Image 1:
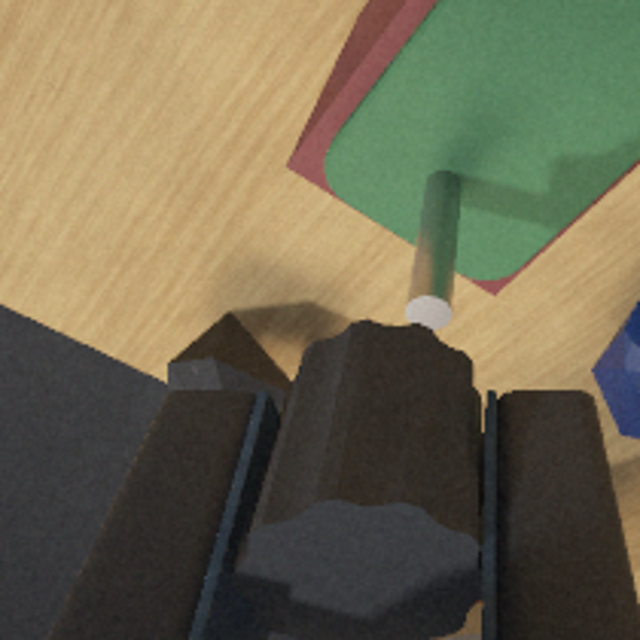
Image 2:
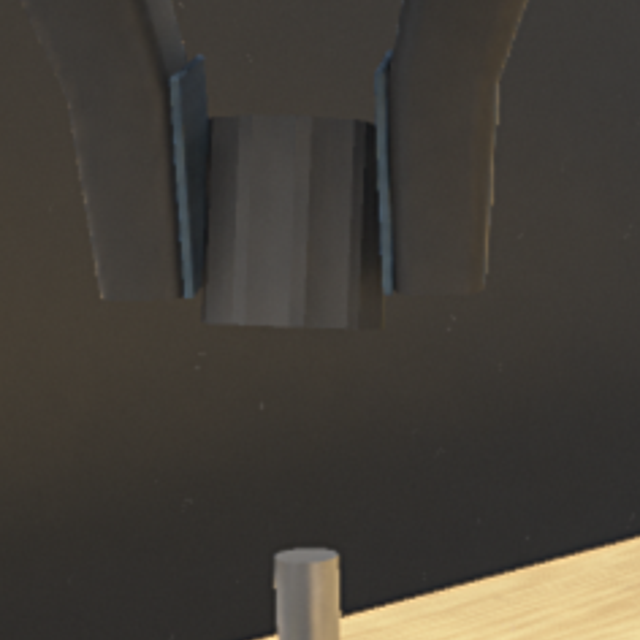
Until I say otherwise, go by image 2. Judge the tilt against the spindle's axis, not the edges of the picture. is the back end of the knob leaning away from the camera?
yes
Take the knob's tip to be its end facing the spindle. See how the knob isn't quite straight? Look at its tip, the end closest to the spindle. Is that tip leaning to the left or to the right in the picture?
Left
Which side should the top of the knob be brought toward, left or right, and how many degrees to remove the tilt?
Left, 4.1°
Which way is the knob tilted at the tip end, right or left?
Left
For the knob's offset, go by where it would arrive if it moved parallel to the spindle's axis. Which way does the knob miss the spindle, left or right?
left
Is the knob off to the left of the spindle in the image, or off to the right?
It's off to the left.
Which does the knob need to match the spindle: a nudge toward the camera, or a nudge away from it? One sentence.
It needs a nudge toward the camera.
